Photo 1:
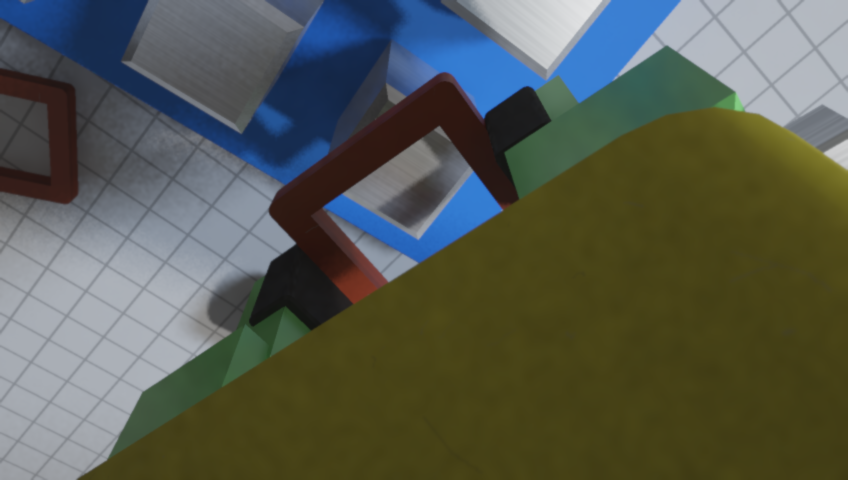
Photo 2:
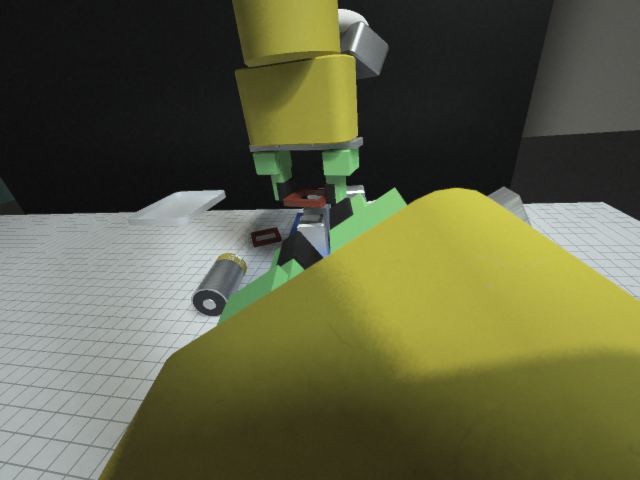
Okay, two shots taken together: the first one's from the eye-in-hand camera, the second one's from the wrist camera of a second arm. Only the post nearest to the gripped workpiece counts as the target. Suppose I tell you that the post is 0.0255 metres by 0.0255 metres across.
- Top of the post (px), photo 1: (403, 170)
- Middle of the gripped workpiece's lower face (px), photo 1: (421, 216)
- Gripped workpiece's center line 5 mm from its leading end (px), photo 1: (421, 229)
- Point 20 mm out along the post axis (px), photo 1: (401, 215)
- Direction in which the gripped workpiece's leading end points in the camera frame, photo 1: [0.01, -0.49, 0.87]
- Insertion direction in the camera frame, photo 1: [-0.01, -0.50, 0.86]
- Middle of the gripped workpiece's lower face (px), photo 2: (311, 200)
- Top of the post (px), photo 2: (311, 219)
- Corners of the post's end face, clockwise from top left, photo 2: (302, 215), (323, 214), (321, 222), (299, 224)
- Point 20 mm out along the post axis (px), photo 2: (309, 199)
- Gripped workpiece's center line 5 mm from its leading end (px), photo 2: (310, 194)
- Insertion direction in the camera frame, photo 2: [0.09, 0.87, 0.48]
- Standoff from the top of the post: 20.3 mm
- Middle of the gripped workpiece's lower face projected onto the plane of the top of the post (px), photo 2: (313, 220)
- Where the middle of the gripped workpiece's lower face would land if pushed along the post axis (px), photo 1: (420, 169)

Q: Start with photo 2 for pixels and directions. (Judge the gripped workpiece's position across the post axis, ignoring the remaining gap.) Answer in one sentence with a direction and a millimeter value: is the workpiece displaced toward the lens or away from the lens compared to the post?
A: It is displaced 3.2 mm toward the lens.

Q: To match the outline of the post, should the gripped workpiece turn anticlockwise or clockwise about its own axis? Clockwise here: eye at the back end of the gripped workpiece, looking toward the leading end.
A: Anticlockwise

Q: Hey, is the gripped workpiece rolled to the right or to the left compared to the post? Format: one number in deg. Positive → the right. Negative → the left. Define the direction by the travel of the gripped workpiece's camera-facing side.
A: -19

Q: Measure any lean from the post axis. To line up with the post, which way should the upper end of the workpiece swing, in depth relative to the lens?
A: Toward the lens

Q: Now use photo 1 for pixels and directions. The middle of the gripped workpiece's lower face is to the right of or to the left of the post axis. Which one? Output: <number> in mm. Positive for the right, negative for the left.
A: 3.7

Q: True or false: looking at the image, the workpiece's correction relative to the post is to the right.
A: False

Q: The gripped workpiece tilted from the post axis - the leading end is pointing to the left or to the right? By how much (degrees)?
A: Right, 1 deg
